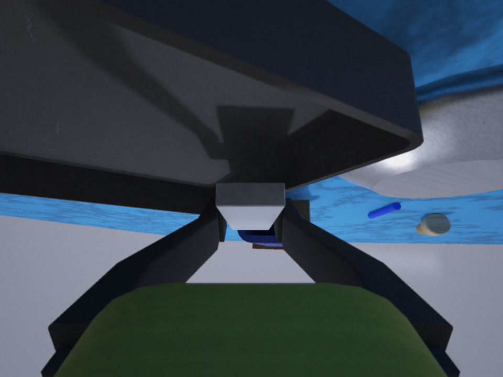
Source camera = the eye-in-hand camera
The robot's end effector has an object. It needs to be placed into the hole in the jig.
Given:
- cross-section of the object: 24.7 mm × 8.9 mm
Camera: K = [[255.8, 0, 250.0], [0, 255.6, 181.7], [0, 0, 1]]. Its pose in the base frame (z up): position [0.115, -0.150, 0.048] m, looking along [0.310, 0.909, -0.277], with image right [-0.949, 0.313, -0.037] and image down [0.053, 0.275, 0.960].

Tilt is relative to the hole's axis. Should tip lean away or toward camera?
toward
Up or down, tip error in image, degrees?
Down 7°
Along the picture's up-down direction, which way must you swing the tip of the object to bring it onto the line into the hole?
Upward
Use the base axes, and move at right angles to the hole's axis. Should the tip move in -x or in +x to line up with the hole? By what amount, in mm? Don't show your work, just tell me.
-x, 5.9 mm
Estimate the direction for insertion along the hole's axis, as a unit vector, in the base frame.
[0.00, 1.00, 0.00]
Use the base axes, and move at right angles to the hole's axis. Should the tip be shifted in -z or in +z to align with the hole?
+z
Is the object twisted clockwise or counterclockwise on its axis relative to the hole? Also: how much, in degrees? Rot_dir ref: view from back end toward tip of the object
counterclockwise, 2°
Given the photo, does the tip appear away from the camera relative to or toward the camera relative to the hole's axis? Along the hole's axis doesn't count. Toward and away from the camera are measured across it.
away
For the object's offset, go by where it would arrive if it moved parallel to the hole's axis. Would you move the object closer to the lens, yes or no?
Yes
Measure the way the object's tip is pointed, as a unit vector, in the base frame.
[0.31, 0.95, 0.00]
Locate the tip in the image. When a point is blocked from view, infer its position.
[250, 223]
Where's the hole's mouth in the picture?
[263, 227]
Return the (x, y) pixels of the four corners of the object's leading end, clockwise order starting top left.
[231, 216], [269, 216], [269, 229], [231, 229]
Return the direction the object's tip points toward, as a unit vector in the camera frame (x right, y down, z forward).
[0.00, 0.28, 0.96]
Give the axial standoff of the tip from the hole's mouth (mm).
10.7 mm
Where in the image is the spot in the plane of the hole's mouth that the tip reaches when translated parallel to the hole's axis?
[255, 225]
